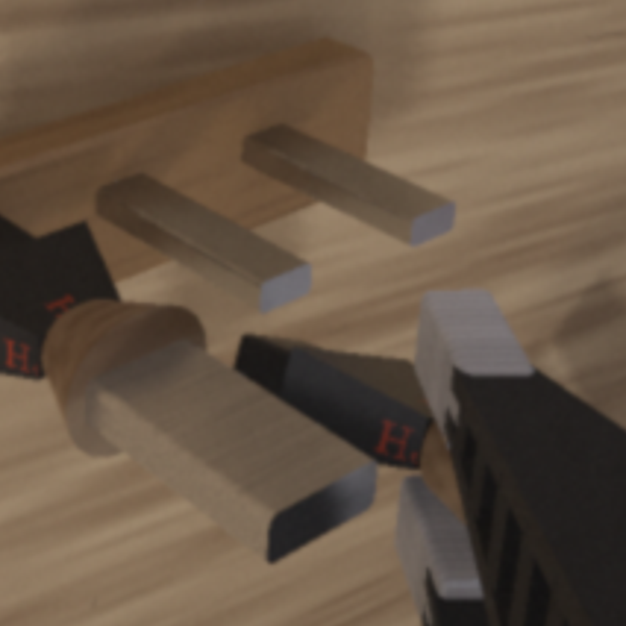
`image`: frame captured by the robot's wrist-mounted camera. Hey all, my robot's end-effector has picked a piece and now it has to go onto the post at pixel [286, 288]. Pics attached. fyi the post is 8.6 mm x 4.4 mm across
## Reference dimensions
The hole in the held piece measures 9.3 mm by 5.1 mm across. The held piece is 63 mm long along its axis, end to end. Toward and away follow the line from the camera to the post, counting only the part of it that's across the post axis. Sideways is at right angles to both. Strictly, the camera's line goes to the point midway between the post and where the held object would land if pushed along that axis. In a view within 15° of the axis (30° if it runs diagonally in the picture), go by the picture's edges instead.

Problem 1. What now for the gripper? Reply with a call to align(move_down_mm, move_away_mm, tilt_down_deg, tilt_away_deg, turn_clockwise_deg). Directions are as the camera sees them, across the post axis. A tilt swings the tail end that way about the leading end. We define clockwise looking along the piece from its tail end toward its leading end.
align(-9.8, -0.4, 9, 0, -27)

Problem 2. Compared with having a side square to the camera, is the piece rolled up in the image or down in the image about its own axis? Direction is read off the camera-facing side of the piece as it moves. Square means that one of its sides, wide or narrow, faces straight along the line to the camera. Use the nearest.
Down

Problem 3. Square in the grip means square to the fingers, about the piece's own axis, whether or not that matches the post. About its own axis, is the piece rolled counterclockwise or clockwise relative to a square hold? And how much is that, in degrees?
27° clockwise

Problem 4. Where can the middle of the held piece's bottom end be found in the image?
(263, 369)

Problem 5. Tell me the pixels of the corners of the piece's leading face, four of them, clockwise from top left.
(240, 331), (302, 339), (284, 406), (221, 401)

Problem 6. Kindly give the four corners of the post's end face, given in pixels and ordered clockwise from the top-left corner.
(261, 283), (312, 261), (310, 293), (259, 315)

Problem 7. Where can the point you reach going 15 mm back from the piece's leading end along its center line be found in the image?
(367, 412)

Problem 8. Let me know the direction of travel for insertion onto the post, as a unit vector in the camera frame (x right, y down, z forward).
[-0.60, -0.32, 0.74]

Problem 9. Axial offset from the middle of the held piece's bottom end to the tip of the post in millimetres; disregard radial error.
3 mm

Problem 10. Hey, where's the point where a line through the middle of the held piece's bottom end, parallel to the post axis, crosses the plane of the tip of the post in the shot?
(246, 359)

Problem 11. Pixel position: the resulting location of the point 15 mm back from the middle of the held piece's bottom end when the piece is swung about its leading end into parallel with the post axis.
(358, 430)
